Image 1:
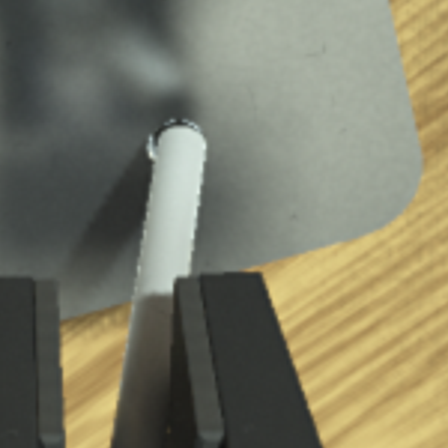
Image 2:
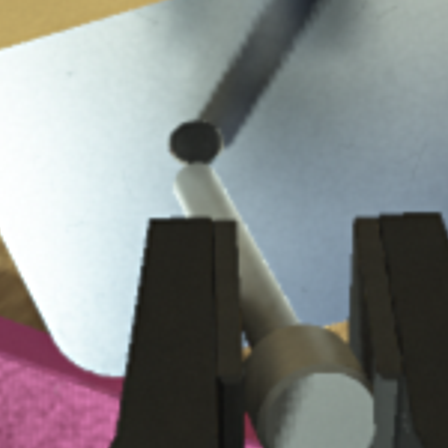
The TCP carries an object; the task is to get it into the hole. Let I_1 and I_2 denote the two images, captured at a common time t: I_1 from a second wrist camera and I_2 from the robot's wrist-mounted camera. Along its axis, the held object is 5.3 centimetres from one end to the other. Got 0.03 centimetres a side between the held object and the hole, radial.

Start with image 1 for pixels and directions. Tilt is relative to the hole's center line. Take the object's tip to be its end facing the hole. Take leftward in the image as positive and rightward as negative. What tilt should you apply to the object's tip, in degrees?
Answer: 12.2°

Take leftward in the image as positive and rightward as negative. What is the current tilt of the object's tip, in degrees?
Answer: -12.2°

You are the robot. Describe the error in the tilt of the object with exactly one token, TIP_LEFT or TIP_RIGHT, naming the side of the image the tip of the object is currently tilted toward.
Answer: TIP_RIGHT

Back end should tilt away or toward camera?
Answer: toward

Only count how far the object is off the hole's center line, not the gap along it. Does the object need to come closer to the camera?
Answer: No.

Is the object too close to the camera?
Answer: Yes.

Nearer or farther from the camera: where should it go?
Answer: farther
